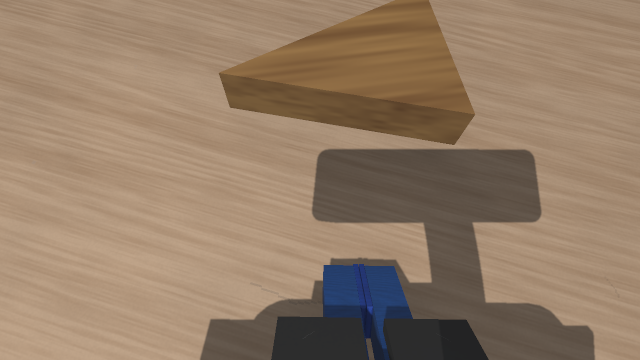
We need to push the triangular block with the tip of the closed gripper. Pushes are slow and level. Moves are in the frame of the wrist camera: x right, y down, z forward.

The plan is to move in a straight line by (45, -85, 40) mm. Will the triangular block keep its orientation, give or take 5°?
No.

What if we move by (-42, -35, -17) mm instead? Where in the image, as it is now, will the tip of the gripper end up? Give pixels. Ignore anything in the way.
(206, 162)
